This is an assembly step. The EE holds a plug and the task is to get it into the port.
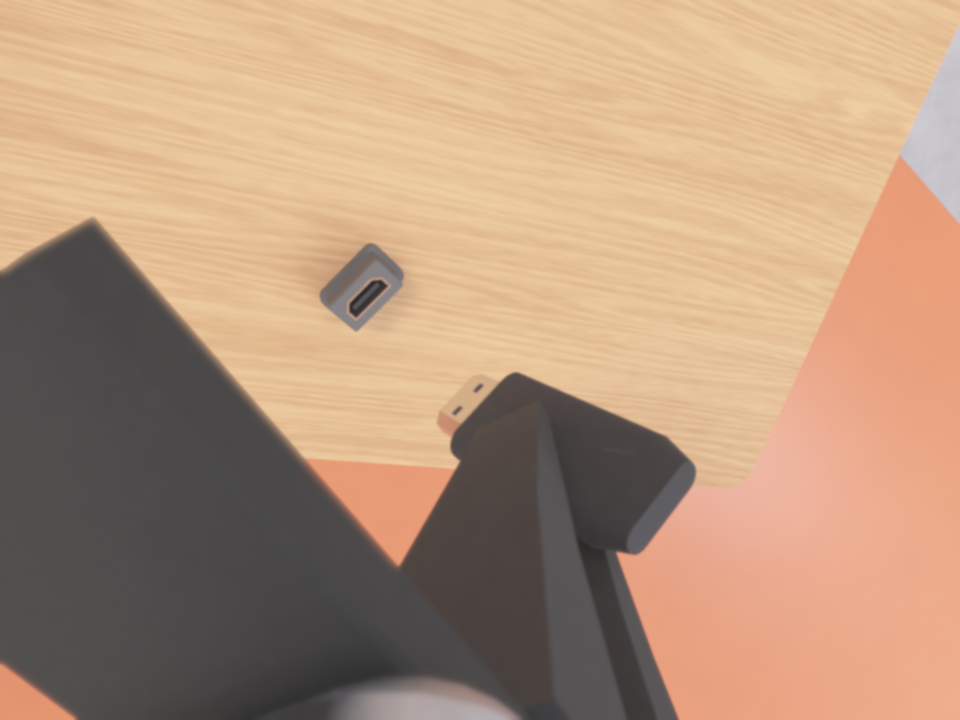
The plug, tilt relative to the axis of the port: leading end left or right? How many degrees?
Left, 22 degrees
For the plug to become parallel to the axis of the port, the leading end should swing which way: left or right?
Right
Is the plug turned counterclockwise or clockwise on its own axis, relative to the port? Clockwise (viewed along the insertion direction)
Clockwise
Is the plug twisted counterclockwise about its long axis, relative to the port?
No
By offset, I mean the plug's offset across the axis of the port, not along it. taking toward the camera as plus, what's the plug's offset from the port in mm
+4.3 mm
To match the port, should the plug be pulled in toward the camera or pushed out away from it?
Pushed out
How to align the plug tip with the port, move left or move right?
Left
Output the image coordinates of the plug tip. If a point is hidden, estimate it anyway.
(460, 399)
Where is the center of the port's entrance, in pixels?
(366, 297)
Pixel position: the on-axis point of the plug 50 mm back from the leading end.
(661, 506)
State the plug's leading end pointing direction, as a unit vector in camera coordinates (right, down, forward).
[-0.61, -0.27, 0.75]
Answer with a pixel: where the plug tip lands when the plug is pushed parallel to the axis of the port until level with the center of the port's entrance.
(390, 271)
